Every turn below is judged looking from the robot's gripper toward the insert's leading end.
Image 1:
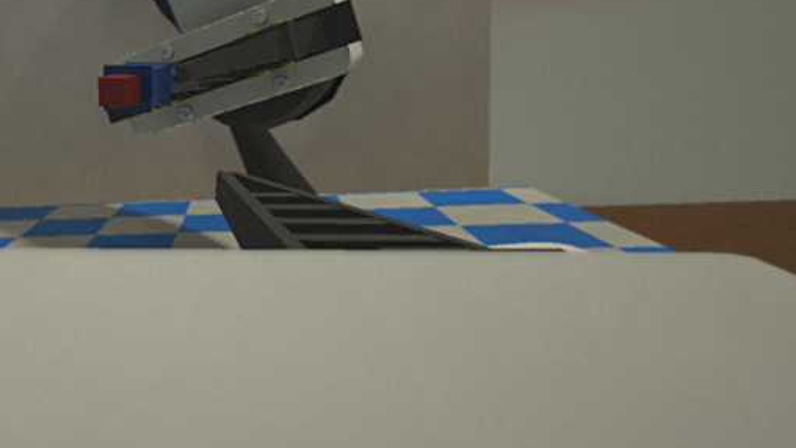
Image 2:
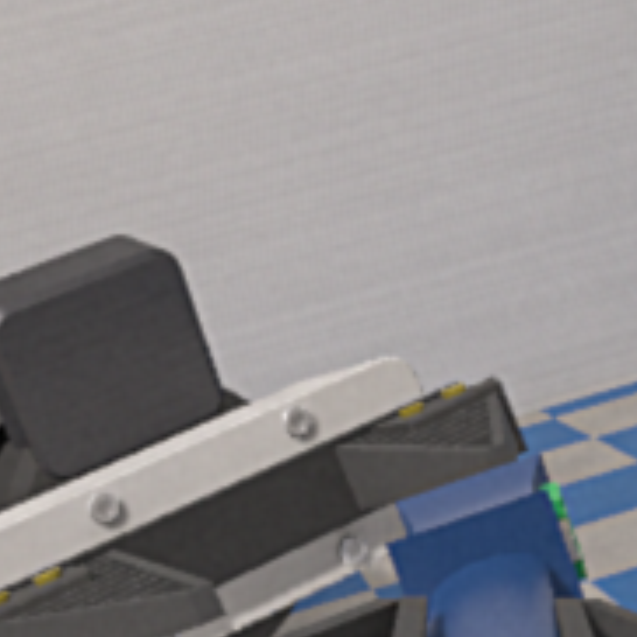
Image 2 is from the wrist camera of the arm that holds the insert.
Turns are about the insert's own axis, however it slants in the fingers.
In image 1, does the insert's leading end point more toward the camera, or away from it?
toward
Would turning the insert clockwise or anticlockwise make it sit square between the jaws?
clockwise
